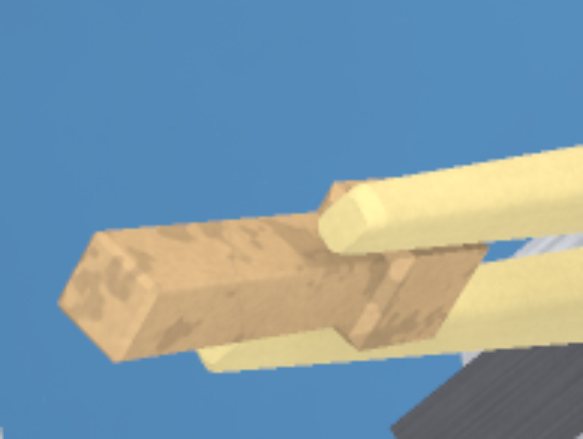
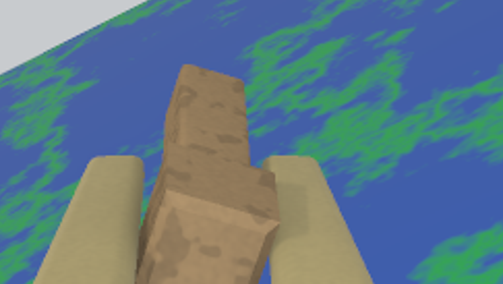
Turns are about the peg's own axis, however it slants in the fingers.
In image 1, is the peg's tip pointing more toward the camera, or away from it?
toward

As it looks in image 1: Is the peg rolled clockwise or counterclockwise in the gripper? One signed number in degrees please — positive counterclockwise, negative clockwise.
17

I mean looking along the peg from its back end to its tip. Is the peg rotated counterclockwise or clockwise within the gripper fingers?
clockwise

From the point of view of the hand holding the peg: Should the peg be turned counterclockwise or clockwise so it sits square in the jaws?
counterclockwise
